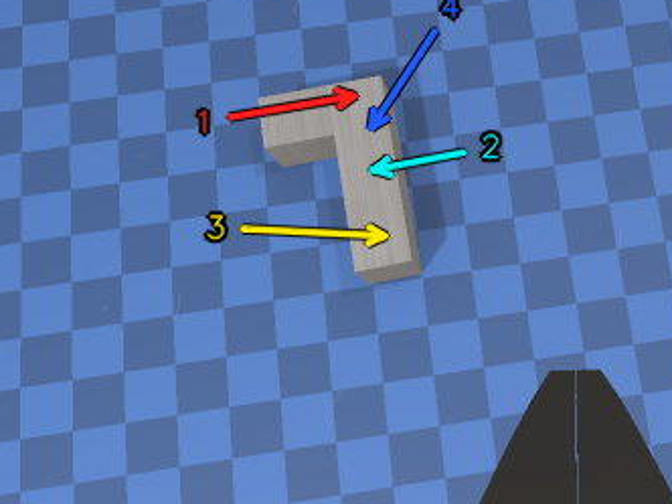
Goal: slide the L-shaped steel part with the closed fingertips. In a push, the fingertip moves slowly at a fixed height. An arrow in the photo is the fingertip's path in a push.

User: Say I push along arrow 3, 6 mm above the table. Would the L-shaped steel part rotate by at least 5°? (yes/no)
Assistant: yes
